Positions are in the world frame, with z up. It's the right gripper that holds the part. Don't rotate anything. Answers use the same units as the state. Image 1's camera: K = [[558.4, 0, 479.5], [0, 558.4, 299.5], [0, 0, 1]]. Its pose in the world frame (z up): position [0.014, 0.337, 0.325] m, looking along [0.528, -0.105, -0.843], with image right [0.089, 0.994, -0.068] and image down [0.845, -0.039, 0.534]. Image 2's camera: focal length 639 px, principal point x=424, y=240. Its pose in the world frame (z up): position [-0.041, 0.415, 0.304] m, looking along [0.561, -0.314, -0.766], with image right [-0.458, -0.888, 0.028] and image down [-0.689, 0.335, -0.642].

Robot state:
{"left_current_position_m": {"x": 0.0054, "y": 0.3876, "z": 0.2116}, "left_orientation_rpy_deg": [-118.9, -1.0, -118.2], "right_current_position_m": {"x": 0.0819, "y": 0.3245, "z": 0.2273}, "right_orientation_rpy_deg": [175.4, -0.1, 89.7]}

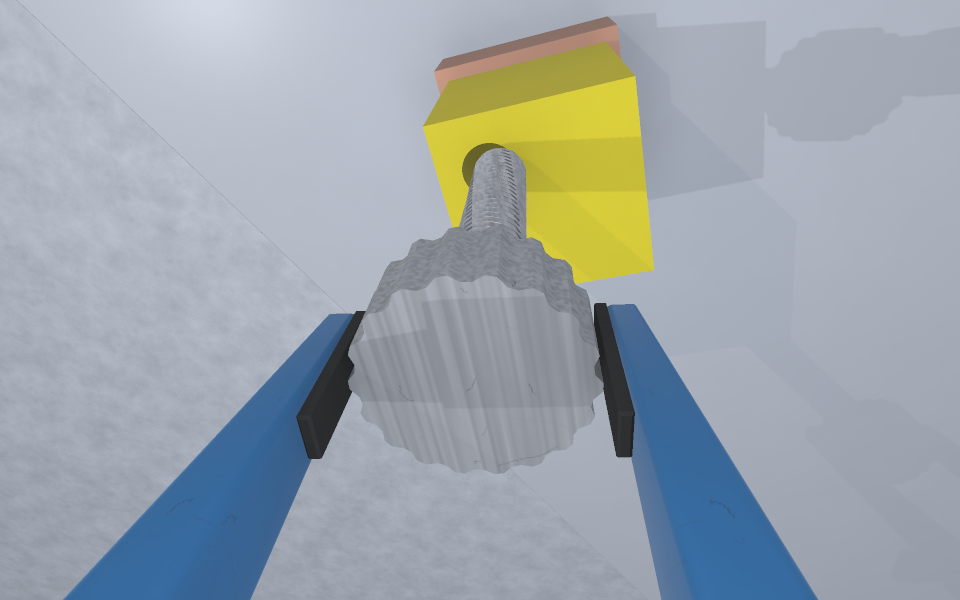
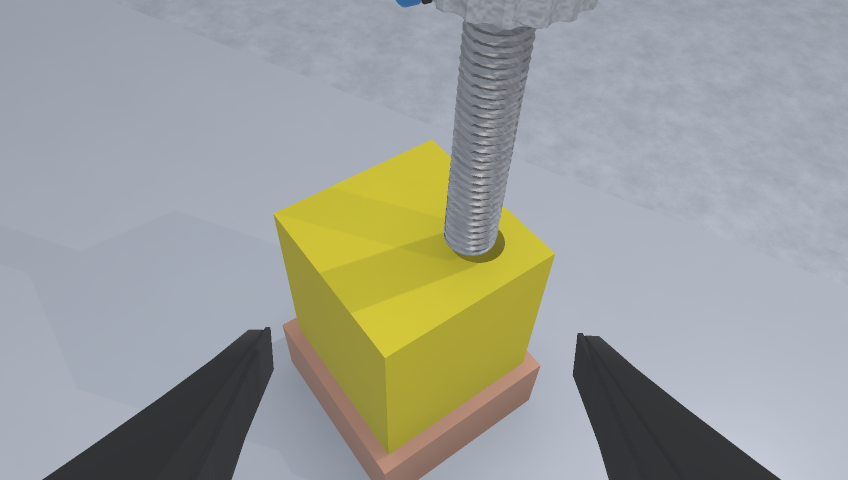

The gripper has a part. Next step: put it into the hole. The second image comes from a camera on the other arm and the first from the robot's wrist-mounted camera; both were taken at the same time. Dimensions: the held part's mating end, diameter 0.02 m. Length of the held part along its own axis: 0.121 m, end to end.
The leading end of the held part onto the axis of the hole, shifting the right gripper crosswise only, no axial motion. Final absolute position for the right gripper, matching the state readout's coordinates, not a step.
{"x": 0.0826, "y": 0.3203, "z": 0.2273}
